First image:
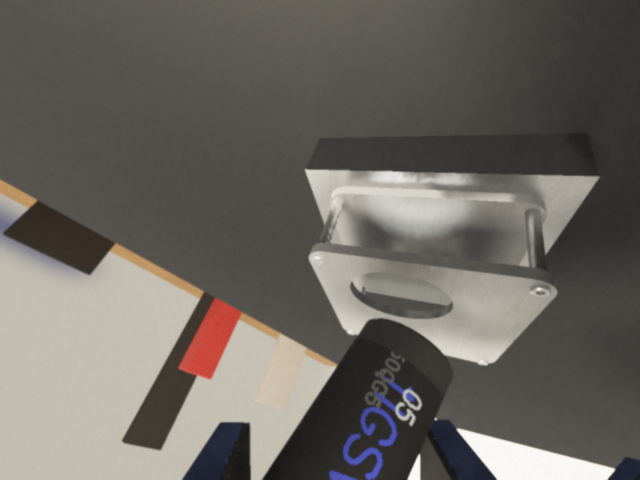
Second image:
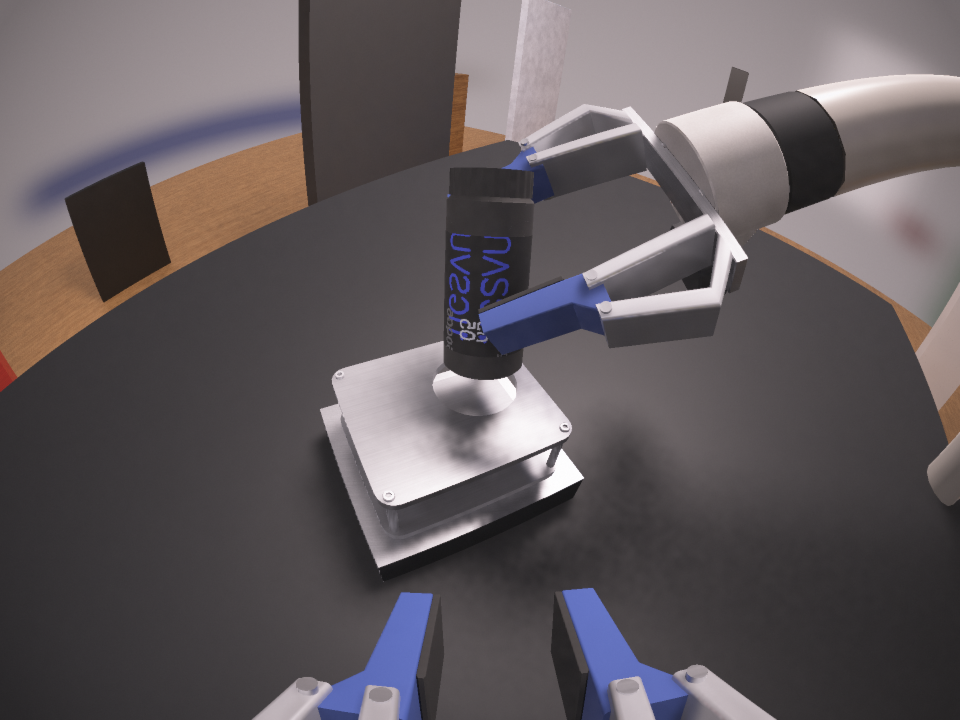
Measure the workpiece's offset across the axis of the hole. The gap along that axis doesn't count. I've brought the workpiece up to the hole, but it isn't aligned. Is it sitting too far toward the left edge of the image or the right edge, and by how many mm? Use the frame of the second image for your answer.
The right edge, 2.7 mm
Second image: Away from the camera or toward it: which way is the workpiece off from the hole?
toward
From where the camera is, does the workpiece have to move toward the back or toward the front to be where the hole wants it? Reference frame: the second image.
back
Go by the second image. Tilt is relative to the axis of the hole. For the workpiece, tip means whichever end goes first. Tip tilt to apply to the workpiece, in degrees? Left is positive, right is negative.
+4°
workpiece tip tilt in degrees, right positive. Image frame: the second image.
4
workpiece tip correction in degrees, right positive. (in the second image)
-4
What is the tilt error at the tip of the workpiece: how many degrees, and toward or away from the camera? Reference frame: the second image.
19° toward the camera
